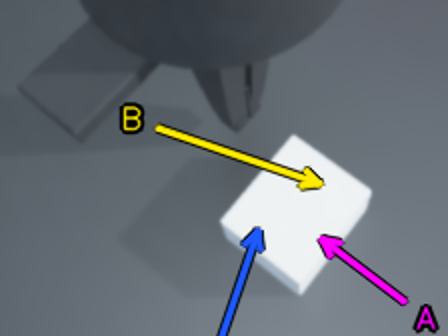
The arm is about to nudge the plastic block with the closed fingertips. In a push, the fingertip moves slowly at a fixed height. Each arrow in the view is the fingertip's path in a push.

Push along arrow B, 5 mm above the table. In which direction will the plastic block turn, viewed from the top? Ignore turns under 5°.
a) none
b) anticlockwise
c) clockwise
c
